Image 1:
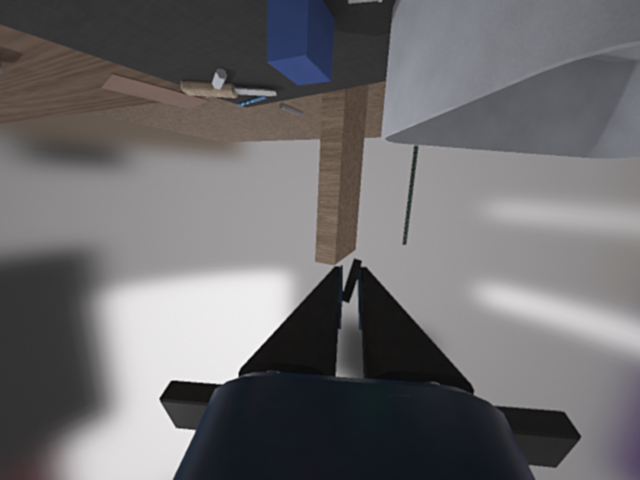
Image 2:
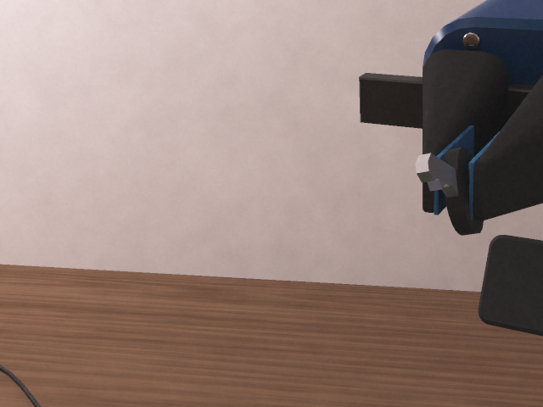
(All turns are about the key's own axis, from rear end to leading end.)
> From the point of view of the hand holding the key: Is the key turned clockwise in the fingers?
Yes

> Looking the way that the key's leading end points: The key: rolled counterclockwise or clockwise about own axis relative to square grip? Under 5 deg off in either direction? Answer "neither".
Clockwise

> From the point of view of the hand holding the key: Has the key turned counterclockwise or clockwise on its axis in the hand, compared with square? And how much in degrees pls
Clockwise, 17 deg

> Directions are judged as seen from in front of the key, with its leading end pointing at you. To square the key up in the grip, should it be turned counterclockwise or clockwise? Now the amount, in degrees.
Clockwise, 17 deg
